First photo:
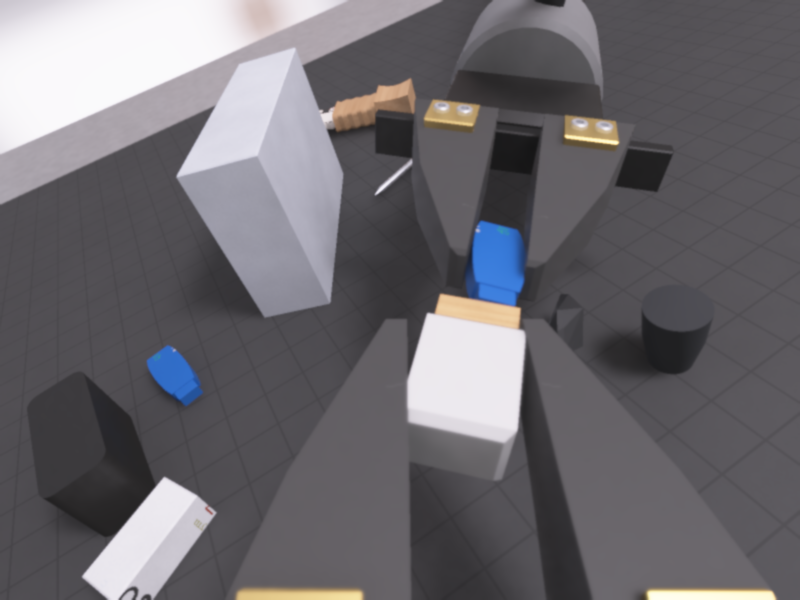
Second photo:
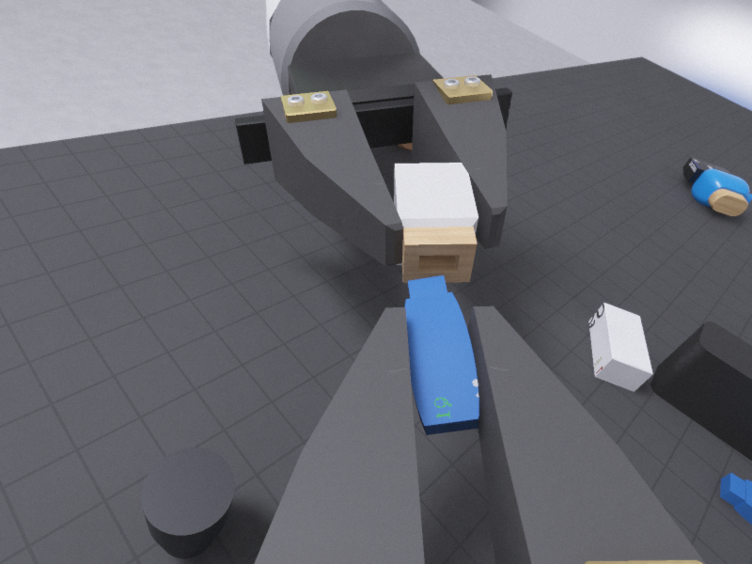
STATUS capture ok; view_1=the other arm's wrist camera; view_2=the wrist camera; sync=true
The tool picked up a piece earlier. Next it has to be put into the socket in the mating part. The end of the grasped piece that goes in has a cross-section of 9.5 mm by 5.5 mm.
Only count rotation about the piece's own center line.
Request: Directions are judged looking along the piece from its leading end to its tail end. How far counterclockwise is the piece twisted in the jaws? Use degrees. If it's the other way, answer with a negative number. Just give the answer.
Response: -8
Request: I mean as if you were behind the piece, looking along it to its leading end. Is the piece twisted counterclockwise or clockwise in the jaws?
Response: Counterclockwise
